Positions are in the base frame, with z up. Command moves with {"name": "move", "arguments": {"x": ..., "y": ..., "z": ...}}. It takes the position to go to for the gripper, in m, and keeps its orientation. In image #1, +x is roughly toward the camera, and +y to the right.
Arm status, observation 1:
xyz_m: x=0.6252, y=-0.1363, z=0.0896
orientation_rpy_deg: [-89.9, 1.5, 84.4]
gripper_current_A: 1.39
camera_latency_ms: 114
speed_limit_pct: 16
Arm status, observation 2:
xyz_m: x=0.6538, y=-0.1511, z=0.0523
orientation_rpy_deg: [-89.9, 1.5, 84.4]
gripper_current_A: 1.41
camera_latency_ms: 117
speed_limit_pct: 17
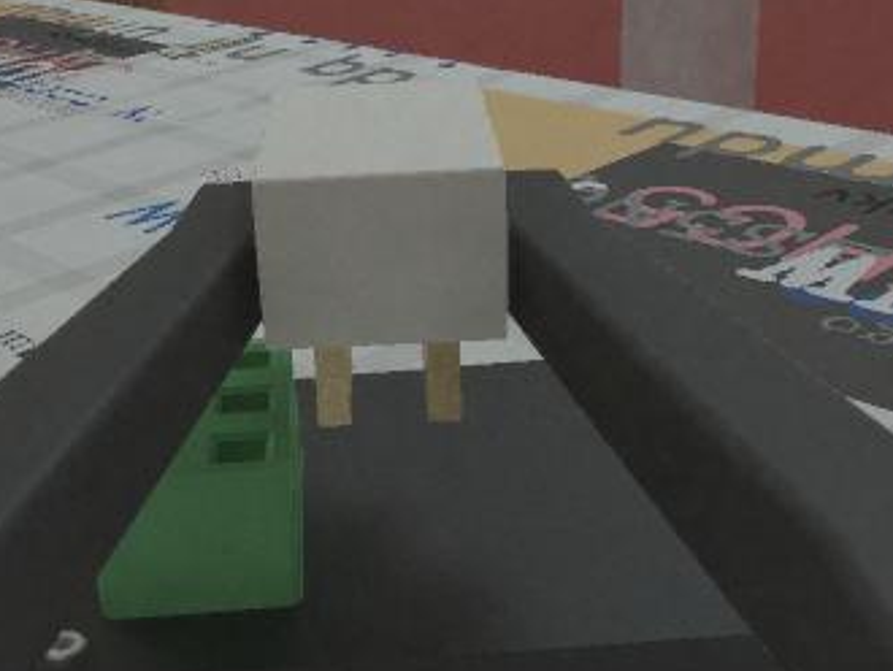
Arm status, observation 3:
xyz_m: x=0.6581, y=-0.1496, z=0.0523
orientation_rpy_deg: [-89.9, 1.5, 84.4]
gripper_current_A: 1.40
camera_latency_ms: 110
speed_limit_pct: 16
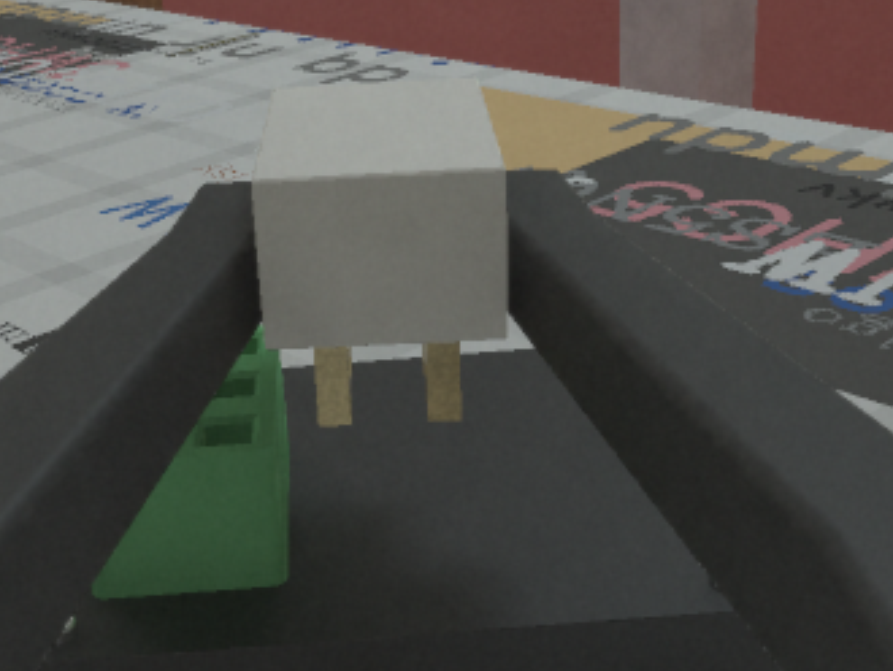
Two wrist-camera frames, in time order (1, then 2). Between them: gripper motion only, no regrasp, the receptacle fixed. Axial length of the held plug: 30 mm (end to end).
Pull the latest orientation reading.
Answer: [-89.9, 1.5, 84.4]
